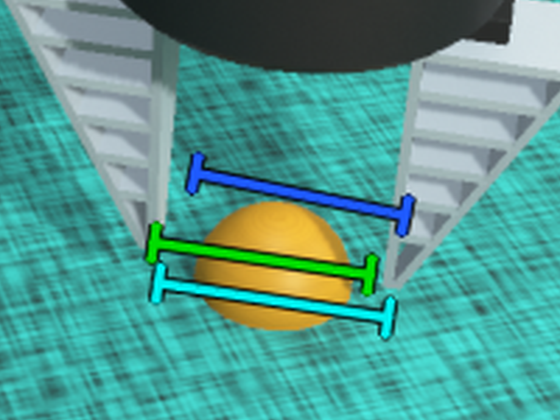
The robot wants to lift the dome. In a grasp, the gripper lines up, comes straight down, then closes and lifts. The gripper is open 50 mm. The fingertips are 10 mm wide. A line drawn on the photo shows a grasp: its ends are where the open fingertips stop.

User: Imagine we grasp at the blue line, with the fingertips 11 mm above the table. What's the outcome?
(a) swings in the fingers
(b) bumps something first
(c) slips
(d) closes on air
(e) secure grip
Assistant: d
